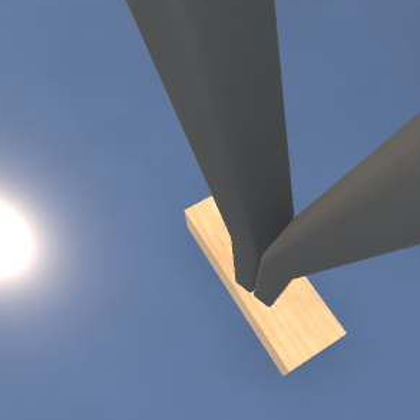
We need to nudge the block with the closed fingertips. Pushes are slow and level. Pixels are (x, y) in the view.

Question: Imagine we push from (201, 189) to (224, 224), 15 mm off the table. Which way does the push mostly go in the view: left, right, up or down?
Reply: down

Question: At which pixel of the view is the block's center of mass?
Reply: (259, 275)

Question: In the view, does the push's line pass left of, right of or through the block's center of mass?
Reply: Through it

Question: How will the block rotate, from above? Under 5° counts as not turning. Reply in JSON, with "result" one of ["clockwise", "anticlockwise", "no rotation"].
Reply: {"result": "no rotation"}
